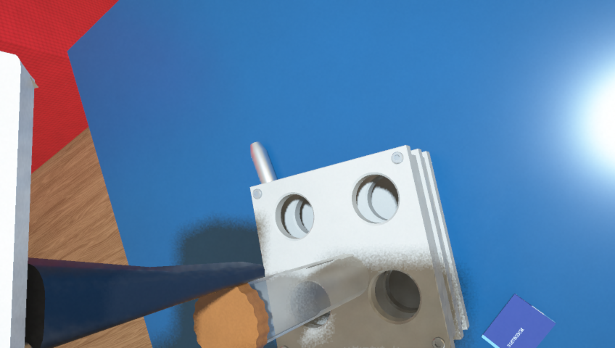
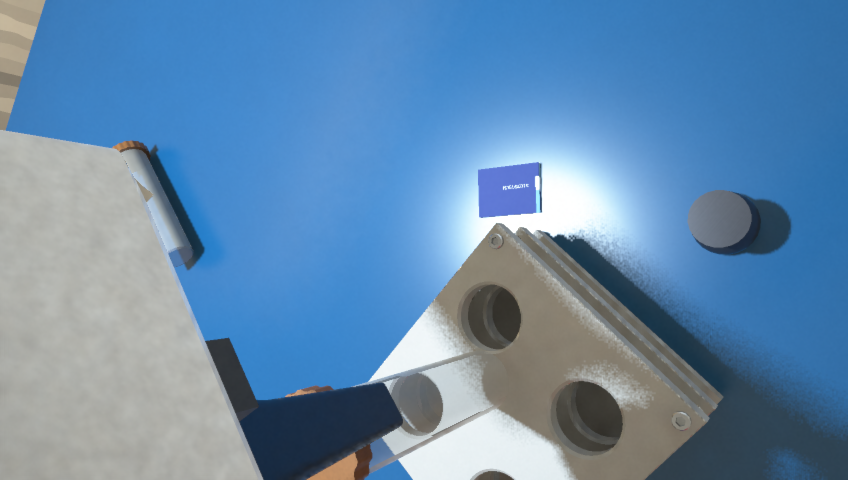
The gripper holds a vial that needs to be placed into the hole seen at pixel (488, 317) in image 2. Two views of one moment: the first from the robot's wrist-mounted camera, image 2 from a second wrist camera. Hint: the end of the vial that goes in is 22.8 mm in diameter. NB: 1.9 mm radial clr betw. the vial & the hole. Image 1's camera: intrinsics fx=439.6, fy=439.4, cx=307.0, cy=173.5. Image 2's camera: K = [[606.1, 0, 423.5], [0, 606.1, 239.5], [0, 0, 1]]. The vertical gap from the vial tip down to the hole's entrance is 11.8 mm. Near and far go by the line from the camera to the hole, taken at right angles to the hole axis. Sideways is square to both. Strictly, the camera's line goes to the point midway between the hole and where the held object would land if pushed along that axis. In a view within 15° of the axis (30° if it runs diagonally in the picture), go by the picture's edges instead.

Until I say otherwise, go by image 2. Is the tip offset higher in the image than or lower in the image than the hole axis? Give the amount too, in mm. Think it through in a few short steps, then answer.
Tip at x=482, y=380, hole at x=488, y=317
Gap along the axis ≈ 11.8 mm
Pushed straight in, it lands at x=495, y=376
Its miss has a component of 58.6 px down in the image
Scale that way ≈ 2.57 px/mm
Offset = 58.6 / 2.57 = 22.8 mm
Answer: Lower, 22.8 mm
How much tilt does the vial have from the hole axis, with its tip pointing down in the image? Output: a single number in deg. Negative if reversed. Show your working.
Tip at x=482, y=380
50 mm back along its center line: x=412, y=408
If it were straight, that would be at x=409, y=403
The difference has a component of 4.9 px down in the image
At about 3.36 px/mm, that's 4.9 / 3.36 = 1.5 mm
Its tail end leans asin(1.5 / 50) = 2° that way, so its tip points up in the image
Answer: -2
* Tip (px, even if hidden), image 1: x=349, y=275
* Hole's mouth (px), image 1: x=394, y=296
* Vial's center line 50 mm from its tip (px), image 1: x=298, y=295
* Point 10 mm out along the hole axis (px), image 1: x=387, y=300
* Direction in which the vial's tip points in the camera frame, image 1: [0.51, 0.03, 0.86]
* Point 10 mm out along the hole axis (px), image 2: x=477, y=319
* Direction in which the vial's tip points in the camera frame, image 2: [0.51, 0.03, 0.86]
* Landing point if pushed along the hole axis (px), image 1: x=357, y=271
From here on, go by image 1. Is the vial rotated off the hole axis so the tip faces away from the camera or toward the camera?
Toward
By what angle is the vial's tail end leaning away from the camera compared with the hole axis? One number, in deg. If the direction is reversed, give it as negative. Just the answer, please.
2
